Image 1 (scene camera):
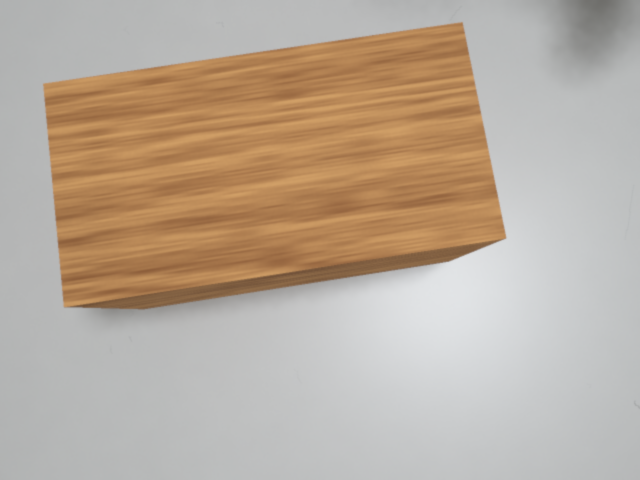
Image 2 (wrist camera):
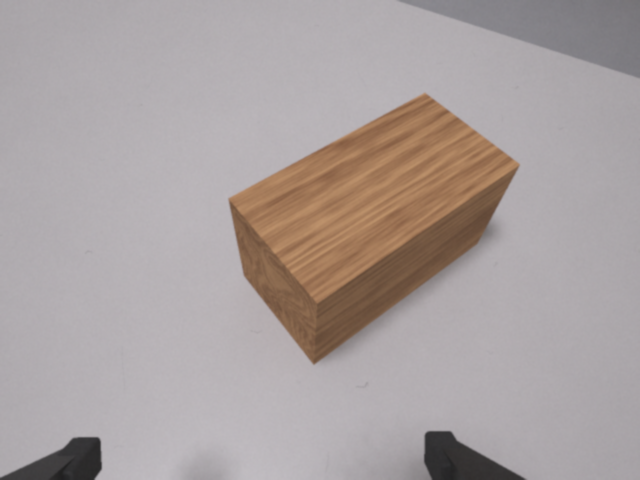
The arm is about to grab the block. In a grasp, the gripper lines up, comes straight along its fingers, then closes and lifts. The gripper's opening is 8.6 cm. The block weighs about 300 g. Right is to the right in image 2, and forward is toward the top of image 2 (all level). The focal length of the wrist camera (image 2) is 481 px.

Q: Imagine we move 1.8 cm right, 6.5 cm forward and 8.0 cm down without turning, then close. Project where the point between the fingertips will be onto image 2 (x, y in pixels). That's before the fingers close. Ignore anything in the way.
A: (321, 339)

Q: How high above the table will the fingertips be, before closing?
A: 0.9 cm

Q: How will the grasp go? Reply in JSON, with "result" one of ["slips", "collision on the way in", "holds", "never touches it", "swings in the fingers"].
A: {"result": "slips"}
